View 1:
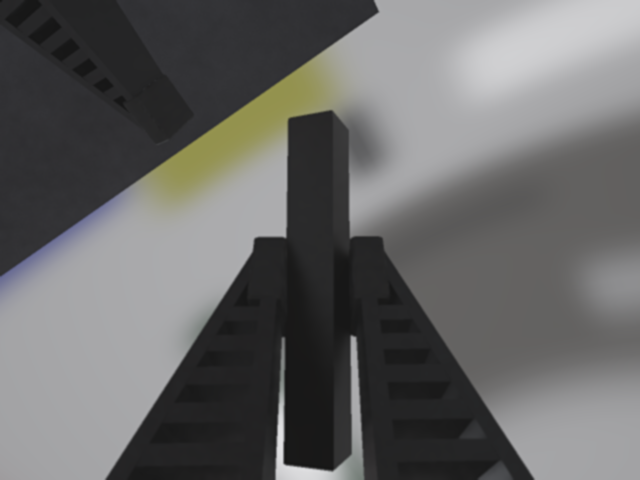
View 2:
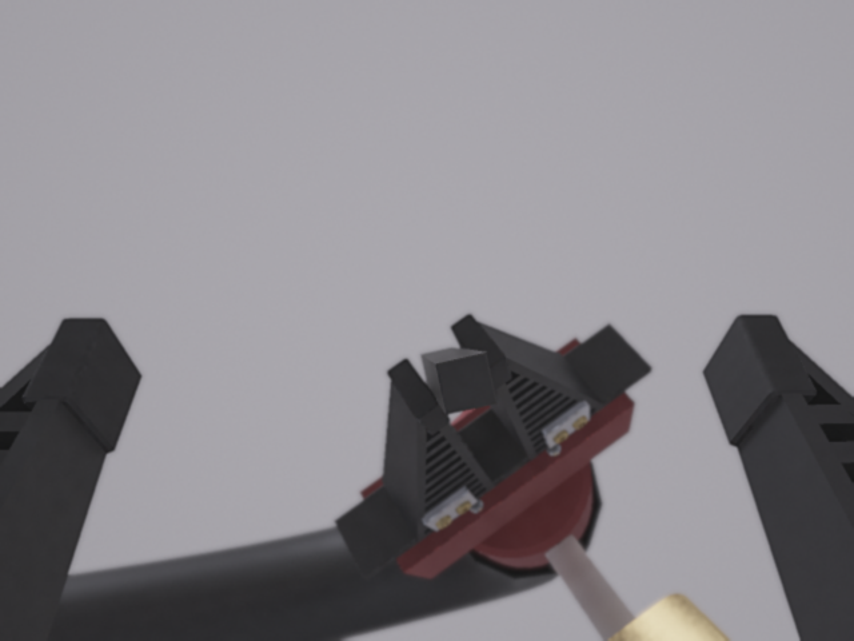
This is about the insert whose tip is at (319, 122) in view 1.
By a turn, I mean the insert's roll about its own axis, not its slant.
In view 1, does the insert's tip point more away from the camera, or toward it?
away
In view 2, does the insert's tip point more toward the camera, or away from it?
toward
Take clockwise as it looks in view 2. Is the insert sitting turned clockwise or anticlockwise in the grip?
clockwise
